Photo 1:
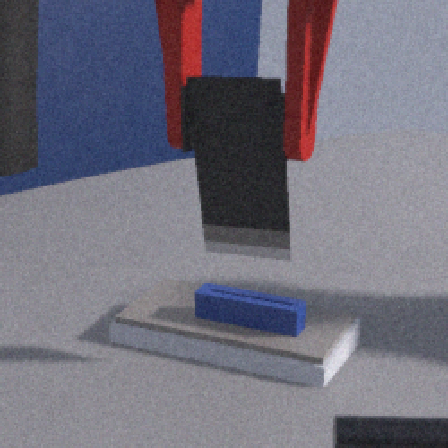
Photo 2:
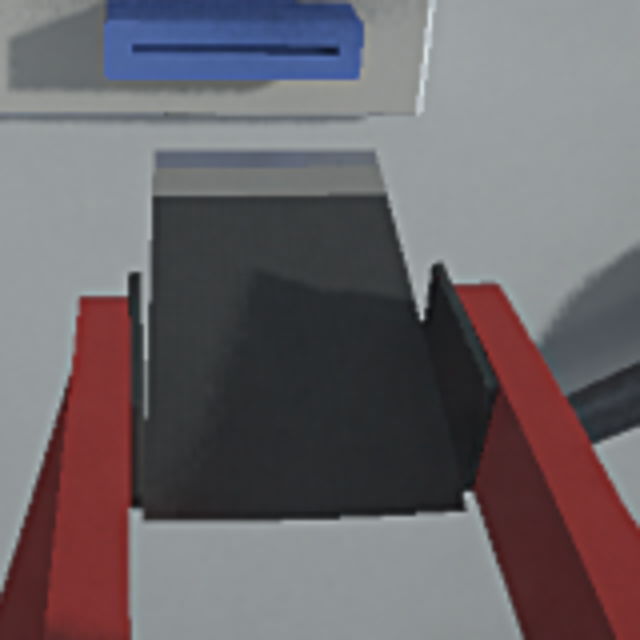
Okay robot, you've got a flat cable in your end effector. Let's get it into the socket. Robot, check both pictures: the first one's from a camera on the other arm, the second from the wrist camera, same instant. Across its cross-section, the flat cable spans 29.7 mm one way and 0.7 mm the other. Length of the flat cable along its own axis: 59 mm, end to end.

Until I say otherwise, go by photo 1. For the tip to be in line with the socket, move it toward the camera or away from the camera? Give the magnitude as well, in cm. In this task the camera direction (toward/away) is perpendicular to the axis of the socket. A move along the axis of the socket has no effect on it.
away, 0.78 cm
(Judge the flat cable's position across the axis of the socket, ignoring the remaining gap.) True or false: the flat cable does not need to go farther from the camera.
False
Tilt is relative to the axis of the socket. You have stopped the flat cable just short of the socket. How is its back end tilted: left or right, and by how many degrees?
Left, 5°
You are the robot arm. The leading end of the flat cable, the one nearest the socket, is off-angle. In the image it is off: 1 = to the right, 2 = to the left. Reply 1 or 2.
1
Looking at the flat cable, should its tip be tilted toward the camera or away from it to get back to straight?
toward
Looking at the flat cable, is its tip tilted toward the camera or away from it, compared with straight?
away
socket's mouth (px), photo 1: (249, 296)
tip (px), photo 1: (248, 255)
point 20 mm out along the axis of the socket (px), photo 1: (250, 241)
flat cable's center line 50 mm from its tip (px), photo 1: (234, 106)
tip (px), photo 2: (265, 152)
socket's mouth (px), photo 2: (235, 51)
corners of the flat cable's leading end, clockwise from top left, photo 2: (157, 150), (371, 149), (370, 153), (157, 155)
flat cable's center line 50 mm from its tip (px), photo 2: (299, 442)
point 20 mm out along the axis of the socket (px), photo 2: (250, 108)
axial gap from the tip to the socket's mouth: 1.81 cm
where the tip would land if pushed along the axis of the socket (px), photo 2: (250, 97)
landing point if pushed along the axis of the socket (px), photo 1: (248, 306)
